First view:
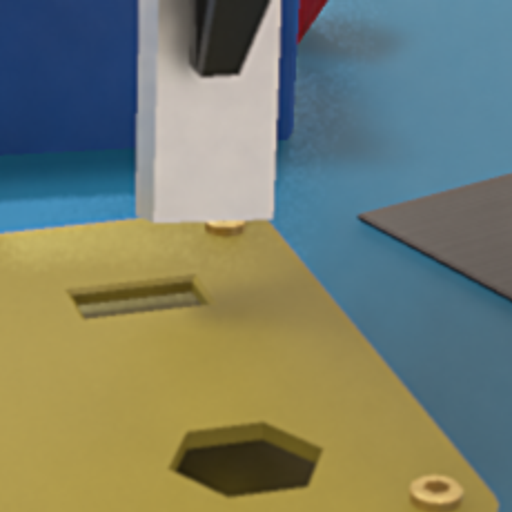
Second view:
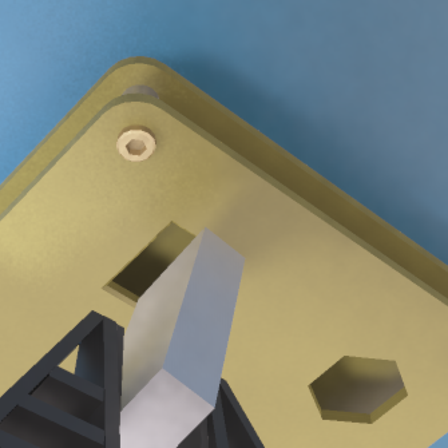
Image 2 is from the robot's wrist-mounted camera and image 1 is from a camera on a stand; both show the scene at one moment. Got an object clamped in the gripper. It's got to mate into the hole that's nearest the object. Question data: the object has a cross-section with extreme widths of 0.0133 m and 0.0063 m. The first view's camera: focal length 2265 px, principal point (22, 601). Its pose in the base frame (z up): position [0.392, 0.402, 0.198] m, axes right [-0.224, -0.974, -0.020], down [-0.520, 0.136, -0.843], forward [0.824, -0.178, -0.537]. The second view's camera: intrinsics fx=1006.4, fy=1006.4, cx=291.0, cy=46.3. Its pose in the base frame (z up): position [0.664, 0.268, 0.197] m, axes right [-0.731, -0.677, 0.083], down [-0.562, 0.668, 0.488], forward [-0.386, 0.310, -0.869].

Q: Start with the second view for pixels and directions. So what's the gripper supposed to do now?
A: Swing the object's rear end 9° right and 13° farther from the camera, pivoting on its tip. Twist it 2° clockwise, as seen from its rear end. Move the object 4.1 mm left and 5.7 mm farther from the camera. Then guide it straight in.
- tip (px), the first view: (203, 217)
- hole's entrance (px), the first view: (140, 296)
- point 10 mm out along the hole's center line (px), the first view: (141, 209)
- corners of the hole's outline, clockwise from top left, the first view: (70, 290), (192, 276), (210, 302), (86, 316)
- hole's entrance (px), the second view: (159, 269)
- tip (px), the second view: (191, 279)
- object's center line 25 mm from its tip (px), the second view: (154, 402)
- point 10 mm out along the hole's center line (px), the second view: (156, 323)
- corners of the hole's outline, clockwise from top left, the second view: (106, 287), (172, 224), (212, 250), (146, 311)
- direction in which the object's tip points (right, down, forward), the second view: [0.05, -0.27, 0.96]
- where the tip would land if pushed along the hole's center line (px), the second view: (191, 235)
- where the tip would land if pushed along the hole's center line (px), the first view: (202, 287)
